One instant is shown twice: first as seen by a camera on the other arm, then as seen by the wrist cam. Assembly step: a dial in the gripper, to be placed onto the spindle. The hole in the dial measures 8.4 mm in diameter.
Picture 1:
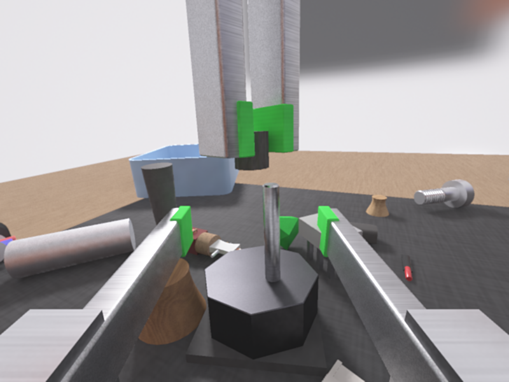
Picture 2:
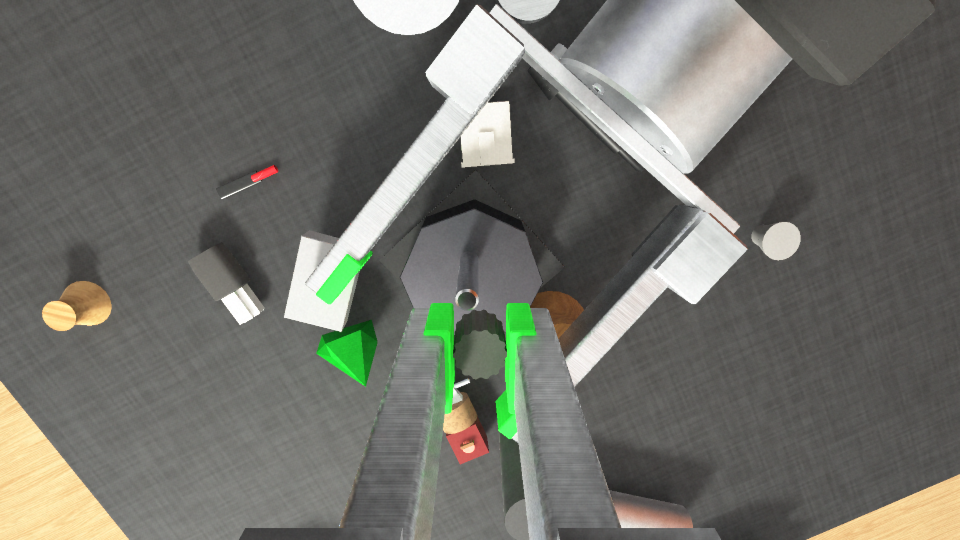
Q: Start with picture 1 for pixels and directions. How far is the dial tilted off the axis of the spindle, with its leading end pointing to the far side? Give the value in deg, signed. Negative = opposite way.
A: 1
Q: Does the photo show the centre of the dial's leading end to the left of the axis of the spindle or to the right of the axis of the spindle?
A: left
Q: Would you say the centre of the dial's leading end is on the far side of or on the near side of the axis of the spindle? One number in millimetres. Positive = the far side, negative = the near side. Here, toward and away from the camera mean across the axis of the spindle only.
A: 4
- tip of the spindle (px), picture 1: (270, 184)
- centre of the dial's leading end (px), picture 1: (252, 167)
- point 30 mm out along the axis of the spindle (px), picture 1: (269, 118)
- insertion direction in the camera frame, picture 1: [0.04, 0.97, 0.24]
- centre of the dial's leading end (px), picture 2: (479, 332)
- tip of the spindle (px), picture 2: (466, 300)
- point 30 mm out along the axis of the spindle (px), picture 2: (464, 337)
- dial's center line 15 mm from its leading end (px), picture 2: (480, 352)
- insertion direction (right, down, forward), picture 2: [0.00, -0.30, 0.95]
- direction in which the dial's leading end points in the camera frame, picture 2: [-0.02, -0.28, 0.96]
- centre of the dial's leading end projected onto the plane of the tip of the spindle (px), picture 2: (479, 323)
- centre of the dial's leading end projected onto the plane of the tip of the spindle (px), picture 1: (252, 183)
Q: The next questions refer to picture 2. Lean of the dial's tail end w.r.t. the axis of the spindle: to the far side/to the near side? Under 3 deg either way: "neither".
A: neither
